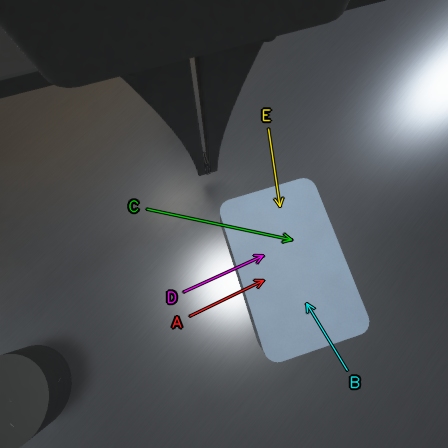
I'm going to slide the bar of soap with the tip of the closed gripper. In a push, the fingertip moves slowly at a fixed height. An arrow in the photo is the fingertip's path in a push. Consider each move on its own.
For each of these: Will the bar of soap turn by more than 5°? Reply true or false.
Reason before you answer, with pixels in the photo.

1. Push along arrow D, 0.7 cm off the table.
Center of mass: [286, 265]
Path: [183, 291] to [262, 255]
Looking along the push, its line passes 1.1 cm left of the center of mass.
Pushing on the left turns it clockwise.
Answer: true

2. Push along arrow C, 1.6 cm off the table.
Center of mass: [286, 265]
Path: [147, 209] to [291, 239]
Looking along the push, its line passes 1.6 cm left of the center of mass.
Pushing on the left turns it clockwise.
Answer: true
